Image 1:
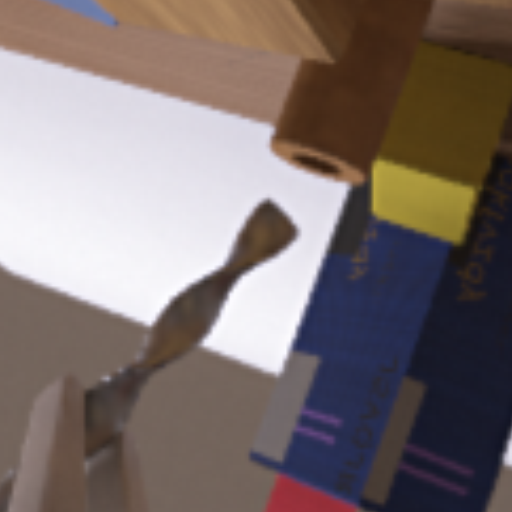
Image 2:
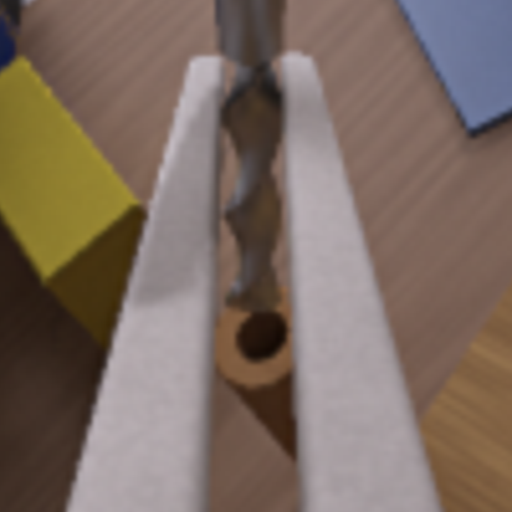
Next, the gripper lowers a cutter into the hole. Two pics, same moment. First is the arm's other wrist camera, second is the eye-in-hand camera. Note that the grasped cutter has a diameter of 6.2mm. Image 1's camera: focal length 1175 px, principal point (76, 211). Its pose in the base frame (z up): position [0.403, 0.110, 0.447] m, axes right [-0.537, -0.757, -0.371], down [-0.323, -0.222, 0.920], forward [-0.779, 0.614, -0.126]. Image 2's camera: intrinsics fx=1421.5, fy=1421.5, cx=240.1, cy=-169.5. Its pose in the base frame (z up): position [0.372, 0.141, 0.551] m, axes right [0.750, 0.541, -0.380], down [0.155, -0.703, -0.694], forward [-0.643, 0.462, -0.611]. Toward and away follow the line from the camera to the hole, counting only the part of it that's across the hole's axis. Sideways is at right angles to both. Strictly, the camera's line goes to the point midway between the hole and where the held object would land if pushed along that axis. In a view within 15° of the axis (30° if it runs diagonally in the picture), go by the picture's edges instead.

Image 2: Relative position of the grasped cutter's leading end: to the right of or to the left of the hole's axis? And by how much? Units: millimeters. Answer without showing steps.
Right, 1.5 mm
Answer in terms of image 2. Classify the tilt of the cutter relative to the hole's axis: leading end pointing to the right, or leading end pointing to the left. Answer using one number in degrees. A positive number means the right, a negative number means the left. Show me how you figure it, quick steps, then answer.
Leading end at (252, 301)
30 mm back along its center line: (251, 123)
If it were straight, that would be at (135, 147)
The difference has a component of 105.7 px to the right
At about 10.53 px/mm, that's 105.7 / 10.53 = 10.0 mm
Its rear end leans asin(10.0 / 30) = 19° that way, so its leading end points to the left
Answer: -19
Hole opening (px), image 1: (317, 164)
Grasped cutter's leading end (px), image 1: (283, 215)
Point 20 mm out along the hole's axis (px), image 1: (258, 319)
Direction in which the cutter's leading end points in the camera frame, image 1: [0.68, -0.71, 0.18]
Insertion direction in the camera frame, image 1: [0.37, -0.92, 0.13]
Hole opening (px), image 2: (261, 335)
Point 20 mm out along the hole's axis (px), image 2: (190, 243)
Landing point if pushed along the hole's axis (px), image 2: (277, 334)
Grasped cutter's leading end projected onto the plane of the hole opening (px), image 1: (305, 157)
